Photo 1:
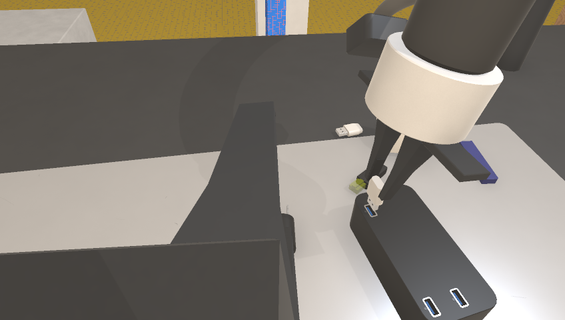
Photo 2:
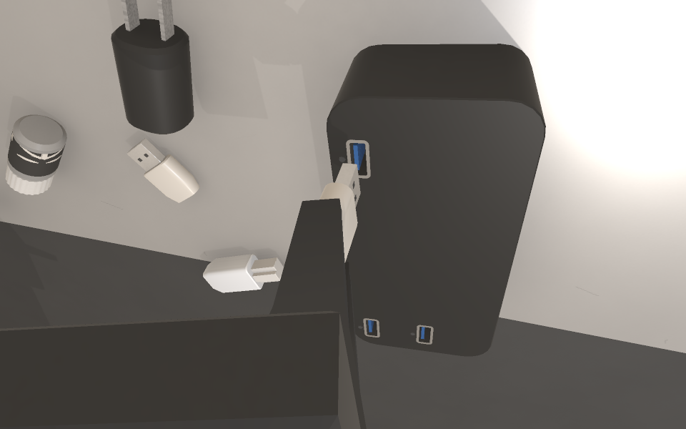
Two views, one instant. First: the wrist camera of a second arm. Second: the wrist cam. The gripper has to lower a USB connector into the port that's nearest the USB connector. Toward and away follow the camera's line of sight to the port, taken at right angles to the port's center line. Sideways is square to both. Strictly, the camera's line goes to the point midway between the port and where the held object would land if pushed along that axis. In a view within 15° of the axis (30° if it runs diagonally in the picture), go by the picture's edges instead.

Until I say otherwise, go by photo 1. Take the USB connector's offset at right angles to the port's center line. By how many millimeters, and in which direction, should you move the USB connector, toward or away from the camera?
1 mm away from the camera

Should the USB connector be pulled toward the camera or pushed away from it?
pushed

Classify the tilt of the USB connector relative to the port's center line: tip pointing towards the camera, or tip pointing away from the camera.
Away

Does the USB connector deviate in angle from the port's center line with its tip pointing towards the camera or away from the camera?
Away

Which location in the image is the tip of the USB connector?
(372, 205)

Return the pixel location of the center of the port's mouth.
(370, 210)

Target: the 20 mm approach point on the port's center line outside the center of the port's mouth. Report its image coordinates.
(374, 195)

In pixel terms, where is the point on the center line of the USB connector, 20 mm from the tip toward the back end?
(376, 191)

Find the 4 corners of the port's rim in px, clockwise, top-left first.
(365, 206), (370, 204), (376, 214), (371, 216)

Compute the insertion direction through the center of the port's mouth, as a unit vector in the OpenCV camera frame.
[-0.02, 0.74, 0.68]

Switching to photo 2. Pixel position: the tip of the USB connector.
(352, 178)

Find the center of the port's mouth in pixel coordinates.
(358, 159)

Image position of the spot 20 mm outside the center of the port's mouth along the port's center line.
(346, 200)

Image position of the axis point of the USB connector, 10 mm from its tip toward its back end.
(343, 201)

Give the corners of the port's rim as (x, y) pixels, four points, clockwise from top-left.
(349, 142), (365, 143), (367, 175), (352, 174)

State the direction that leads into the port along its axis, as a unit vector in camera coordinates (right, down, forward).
[0.20, -0.67, 0.71]

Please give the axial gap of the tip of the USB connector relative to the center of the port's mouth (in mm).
9

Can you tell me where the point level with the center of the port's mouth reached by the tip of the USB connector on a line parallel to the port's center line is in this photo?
(357, 161)

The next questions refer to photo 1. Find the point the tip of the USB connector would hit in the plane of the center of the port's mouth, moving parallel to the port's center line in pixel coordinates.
(370, 211)
